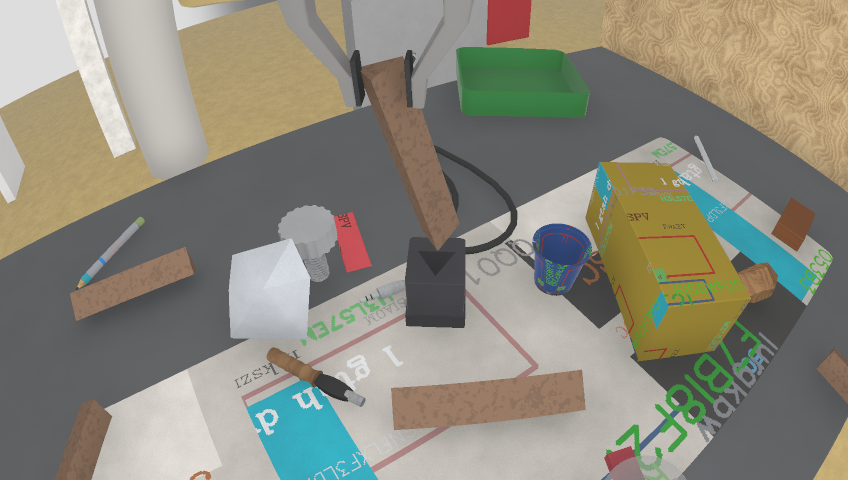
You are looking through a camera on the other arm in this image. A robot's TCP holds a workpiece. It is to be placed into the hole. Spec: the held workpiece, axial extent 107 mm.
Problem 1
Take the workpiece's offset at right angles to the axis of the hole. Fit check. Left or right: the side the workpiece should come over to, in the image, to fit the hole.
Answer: Left
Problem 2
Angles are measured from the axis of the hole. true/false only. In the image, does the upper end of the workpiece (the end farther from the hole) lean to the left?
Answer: true
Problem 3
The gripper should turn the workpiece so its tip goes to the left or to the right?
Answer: So the tip goes to the left.
